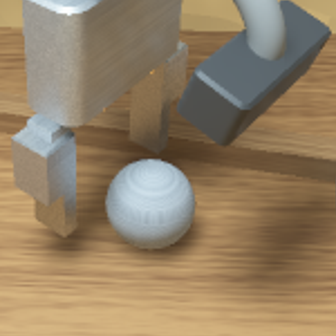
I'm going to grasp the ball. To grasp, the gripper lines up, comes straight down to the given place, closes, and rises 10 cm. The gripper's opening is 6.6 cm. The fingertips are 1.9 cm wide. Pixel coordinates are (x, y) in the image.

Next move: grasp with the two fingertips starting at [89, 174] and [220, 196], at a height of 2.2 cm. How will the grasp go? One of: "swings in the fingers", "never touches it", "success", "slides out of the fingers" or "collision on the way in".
success
